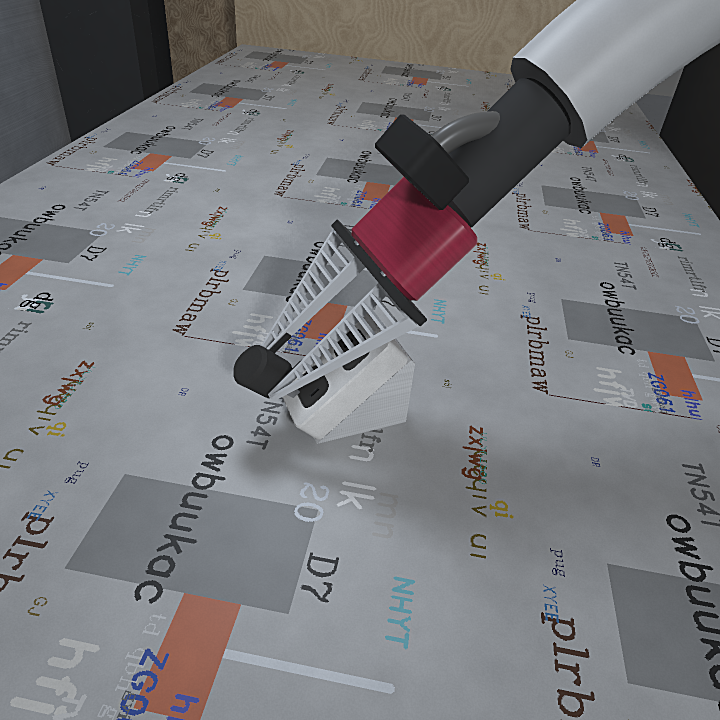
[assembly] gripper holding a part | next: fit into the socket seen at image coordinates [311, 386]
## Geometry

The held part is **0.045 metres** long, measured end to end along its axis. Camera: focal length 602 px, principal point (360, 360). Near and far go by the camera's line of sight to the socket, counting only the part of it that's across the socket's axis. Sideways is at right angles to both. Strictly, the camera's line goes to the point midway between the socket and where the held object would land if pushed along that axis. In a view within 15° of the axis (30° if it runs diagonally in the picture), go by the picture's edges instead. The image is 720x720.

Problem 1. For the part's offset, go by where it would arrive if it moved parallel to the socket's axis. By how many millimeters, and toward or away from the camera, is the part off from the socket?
12 mm away from the camera.
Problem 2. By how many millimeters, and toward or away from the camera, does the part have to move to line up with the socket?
12 mm toward the camera.
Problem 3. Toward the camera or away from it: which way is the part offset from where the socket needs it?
Away
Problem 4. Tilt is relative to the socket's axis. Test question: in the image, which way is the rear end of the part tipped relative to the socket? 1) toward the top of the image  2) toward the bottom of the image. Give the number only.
2
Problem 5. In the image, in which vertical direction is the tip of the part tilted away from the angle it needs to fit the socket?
Up
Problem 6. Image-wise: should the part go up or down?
Up
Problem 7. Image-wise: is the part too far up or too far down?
Too far down
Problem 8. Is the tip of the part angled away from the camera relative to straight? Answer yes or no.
yes
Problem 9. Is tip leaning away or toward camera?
away
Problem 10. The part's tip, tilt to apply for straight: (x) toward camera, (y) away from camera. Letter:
x
